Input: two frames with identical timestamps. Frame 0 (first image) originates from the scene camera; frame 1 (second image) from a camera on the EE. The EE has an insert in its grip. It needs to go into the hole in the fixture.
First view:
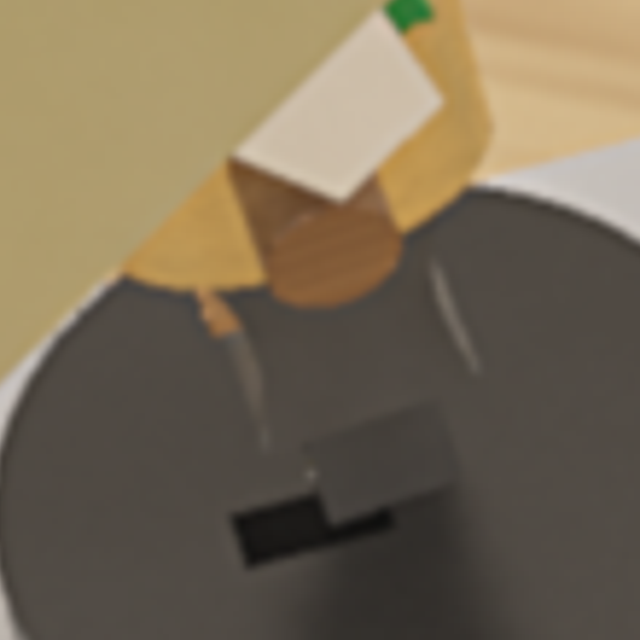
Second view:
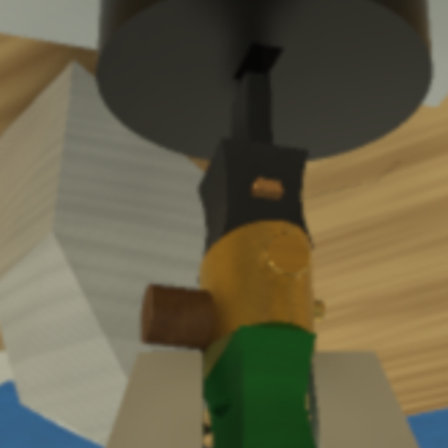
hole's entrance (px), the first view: (312, 521)
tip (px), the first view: (389, 481)
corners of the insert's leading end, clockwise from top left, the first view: (316, 483), (447, 437), (464, 479), (331, 525)
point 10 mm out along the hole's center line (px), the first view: (285, 378)
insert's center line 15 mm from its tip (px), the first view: (324, 271)
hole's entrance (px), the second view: (257, 63)
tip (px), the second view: (250, 90)
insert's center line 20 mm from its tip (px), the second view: (253, 254)
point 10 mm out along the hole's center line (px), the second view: (257, 148)
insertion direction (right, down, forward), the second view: [0.01, -0.92, 0.38]
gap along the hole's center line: 0.9 mm
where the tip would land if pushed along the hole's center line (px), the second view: (250, 83)
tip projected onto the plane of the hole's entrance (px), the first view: (392, 493)
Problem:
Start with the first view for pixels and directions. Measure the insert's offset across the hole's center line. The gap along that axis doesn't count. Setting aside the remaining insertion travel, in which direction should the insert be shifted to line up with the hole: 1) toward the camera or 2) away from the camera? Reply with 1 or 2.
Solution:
1
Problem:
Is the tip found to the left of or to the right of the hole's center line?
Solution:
right
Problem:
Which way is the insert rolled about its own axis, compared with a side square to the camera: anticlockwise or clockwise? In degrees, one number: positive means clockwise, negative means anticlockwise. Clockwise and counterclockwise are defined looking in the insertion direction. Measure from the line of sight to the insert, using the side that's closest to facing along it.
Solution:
-3
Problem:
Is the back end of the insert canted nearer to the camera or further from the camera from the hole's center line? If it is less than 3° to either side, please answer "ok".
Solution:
ok
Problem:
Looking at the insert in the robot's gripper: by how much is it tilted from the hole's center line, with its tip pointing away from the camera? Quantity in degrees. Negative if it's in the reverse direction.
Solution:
1
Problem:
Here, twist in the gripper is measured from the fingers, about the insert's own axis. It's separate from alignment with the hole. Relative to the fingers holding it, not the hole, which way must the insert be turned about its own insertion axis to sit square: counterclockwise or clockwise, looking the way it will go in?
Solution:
Counterclockwise
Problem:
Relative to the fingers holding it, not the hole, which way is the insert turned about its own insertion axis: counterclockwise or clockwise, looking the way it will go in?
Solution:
Clockwise
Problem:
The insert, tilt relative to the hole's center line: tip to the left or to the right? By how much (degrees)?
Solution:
right, 5°
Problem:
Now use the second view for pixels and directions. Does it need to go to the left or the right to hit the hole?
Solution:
right
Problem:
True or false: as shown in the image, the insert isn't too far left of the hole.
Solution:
False
